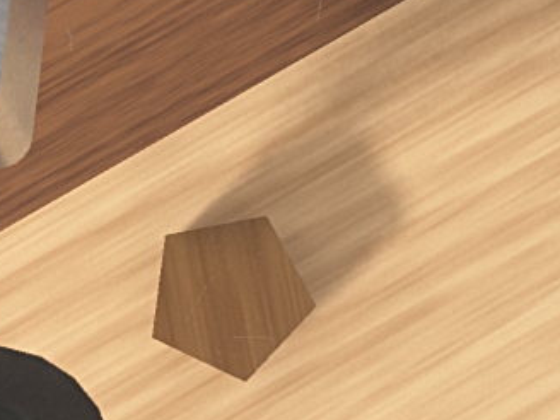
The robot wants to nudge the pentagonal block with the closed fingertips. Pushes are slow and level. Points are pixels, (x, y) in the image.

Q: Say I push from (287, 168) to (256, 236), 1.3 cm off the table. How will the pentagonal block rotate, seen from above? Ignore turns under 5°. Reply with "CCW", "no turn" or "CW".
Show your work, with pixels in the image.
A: In the image, it goes mostly down.
The center of mass is at (230, 294).
The push's line passes through the center of mass.
Pushing down, through the center of mass, slides it with almost no turn.
Answer: no turn
